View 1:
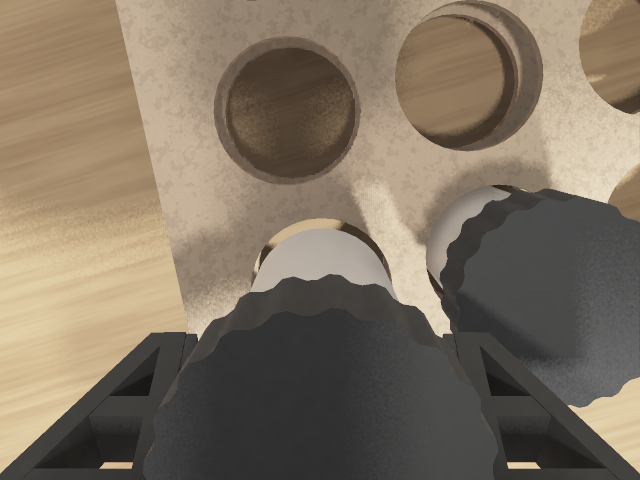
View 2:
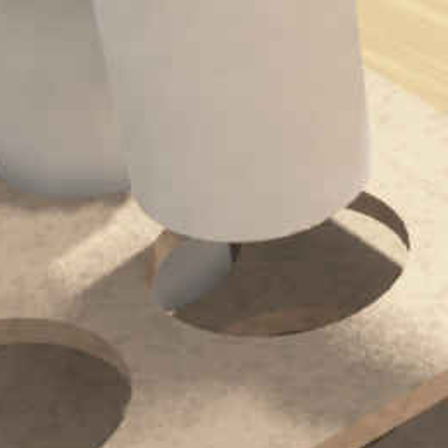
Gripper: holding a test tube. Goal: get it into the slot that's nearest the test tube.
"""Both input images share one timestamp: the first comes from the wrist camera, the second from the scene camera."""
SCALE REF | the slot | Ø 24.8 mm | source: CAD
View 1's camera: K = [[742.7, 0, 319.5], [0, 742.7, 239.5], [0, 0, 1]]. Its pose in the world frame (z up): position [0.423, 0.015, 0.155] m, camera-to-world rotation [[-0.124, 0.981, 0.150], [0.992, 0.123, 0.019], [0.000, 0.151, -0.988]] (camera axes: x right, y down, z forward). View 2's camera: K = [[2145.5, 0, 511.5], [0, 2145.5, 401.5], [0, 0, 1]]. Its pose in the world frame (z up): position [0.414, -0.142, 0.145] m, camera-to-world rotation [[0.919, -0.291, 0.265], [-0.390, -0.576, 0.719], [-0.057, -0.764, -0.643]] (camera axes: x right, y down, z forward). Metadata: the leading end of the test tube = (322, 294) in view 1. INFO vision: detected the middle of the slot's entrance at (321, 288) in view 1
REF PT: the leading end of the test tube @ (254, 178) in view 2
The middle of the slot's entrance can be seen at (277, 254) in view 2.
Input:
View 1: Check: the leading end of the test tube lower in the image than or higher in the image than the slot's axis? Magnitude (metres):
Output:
higher, 0.0011 m

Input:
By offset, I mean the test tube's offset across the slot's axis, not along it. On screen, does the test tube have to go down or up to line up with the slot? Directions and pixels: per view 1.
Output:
Down
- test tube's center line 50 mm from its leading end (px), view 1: (321, 411)
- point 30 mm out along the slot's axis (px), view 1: (321, 337)
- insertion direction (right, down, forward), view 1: [0.00, -0.15, 0.99]
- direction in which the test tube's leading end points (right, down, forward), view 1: [0.00, -0.15, 0.99]
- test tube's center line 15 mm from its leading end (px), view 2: (231, 33)
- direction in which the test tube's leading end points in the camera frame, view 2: [0.06, 0.76, 0.64]
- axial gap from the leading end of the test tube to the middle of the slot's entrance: 0.0089 m
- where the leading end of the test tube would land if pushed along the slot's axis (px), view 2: (267, 258)
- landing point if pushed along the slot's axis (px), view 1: (322, 282)
